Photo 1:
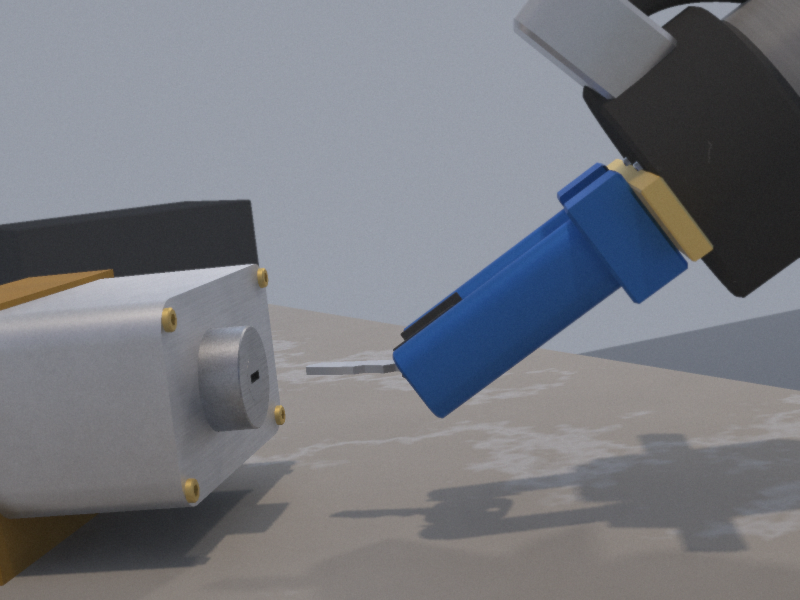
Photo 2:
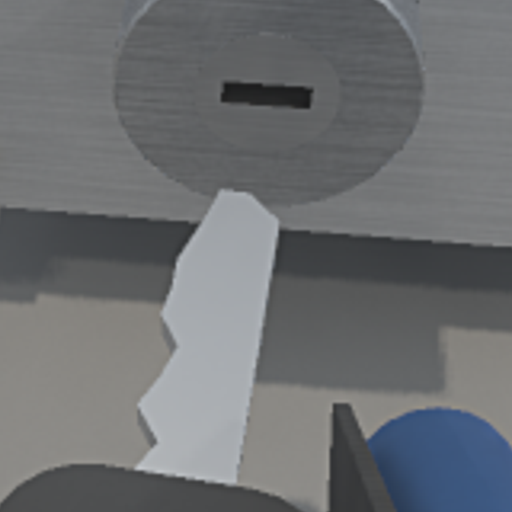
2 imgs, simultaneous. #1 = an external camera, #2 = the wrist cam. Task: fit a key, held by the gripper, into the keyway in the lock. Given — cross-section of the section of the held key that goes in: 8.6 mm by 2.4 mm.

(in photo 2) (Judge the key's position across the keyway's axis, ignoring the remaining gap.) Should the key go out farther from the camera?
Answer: Yes
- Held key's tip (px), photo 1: (307, 369)
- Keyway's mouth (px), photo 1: (254, 376)
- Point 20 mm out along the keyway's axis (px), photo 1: (319, 371)
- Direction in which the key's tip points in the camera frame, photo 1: [-0.96, 0.05, 0.26]
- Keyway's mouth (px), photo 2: (266, 95)
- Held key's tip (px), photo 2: (234, 200)
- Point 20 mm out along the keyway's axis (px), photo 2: (260, 235)
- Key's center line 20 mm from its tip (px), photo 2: (198, 375)
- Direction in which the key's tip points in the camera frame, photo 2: [0.18, -0.72, 0.68]
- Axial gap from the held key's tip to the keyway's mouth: 0.0171 m
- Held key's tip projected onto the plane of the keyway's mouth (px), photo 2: (242, 83)
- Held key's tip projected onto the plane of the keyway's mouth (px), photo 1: (252, 374)
